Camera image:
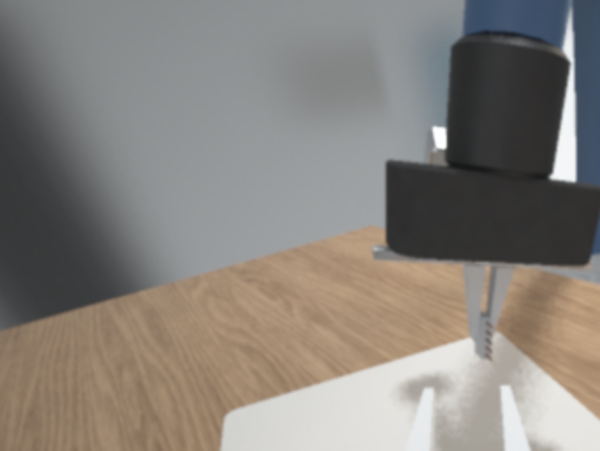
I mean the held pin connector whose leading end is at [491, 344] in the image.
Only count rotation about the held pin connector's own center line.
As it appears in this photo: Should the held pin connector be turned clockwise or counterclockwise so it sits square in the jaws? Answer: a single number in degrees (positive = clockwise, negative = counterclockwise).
4.2
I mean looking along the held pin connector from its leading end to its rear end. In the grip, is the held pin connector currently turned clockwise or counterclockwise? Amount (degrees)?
Counterclockwise, 4.2°
